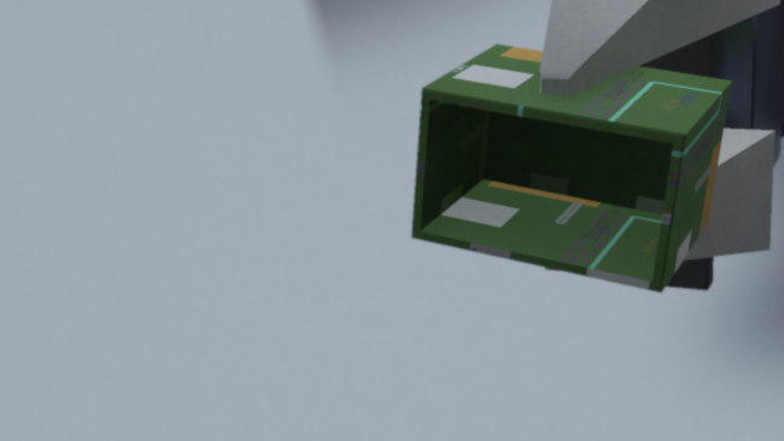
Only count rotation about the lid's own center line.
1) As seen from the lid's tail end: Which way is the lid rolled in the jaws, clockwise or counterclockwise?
Counterclockwise
